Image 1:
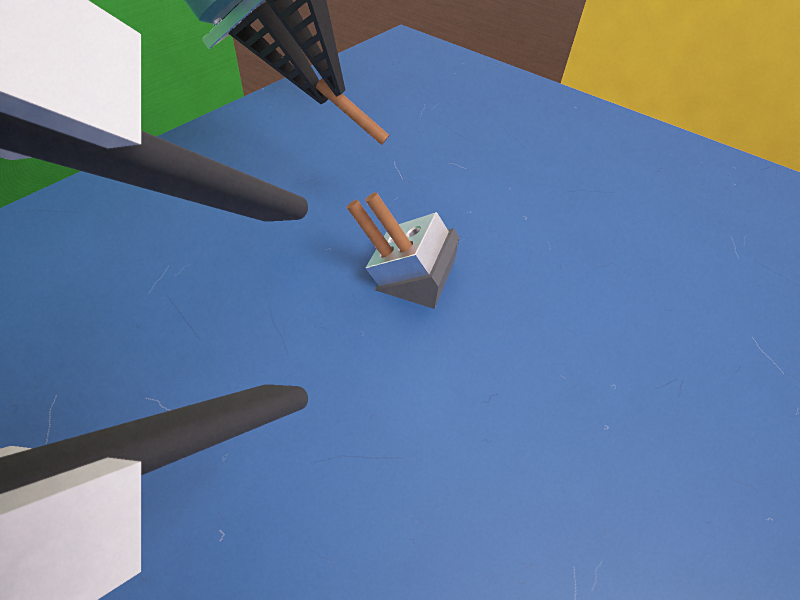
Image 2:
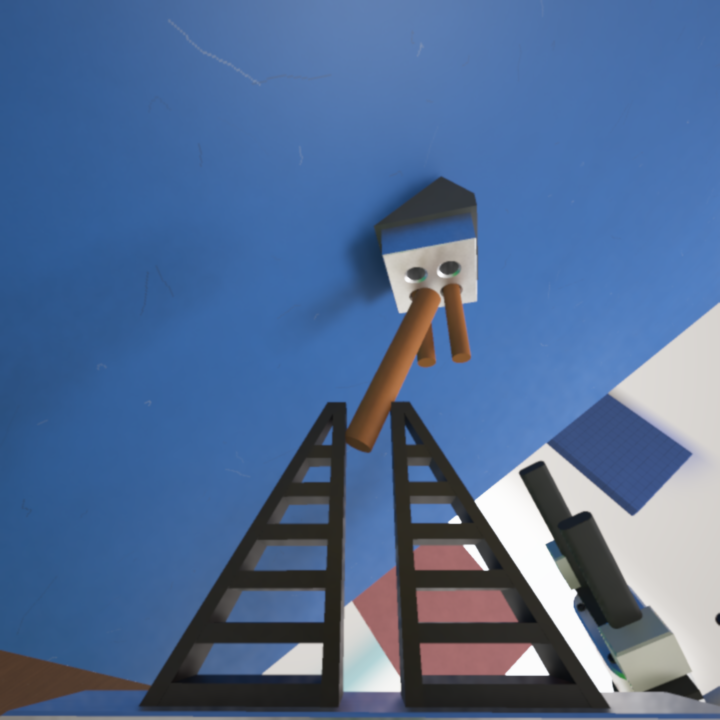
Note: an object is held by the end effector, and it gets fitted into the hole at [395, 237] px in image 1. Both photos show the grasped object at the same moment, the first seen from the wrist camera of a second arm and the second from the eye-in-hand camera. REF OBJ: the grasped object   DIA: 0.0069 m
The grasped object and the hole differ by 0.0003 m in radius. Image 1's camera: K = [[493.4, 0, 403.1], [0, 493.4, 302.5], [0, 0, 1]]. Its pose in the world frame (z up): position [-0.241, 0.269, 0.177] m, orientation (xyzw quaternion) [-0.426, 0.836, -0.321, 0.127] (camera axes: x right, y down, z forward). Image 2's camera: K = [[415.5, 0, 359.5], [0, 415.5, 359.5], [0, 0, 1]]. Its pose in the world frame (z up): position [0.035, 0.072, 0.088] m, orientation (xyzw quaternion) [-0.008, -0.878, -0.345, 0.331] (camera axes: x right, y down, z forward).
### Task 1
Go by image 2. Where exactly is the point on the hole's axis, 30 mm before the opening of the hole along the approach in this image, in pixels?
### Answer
(422, 338)
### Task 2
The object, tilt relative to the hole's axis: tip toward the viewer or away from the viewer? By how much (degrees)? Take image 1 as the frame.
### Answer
Toward, 19°
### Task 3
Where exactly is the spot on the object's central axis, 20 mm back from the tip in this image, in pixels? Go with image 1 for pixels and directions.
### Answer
(356, 115)
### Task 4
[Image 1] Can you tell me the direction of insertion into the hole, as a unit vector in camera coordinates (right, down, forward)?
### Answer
[0.52, 0.69, 0.50]
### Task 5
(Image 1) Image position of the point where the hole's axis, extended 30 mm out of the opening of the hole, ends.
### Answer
(364, 193)
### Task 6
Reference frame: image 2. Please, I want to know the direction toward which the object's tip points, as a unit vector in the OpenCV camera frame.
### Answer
[0.42, -0.78, 0.46]
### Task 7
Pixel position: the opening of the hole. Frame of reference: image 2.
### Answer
(416, 275)
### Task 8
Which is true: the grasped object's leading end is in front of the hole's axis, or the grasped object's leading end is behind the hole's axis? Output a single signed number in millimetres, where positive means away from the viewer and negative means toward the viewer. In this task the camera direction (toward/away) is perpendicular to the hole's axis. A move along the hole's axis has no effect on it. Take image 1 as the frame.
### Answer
24.3
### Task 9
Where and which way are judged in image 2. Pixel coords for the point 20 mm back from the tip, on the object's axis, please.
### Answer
(400, 354)
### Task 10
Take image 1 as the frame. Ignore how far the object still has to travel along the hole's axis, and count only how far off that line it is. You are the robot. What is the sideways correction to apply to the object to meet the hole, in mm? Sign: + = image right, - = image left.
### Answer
-24.7 mm
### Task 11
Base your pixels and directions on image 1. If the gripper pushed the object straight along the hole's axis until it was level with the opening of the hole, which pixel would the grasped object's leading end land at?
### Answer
(422, 198)
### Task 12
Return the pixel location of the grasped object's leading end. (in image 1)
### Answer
(385, 140)
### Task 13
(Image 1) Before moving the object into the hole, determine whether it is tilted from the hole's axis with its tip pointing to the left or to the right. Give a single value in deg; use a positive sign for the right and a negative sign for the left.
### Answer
16
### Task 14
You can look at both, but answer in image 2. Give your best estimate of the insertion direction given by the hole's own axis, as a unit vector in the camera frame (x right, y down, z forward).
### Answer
[0.00, -0.85, 0.52]
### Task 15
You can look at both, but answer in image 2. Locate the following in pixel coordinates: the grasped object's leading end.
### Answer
(428, 296)
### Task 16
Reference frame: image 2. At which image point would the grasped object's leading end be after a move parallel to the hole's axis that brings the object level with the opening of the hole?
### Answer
(417, 199)
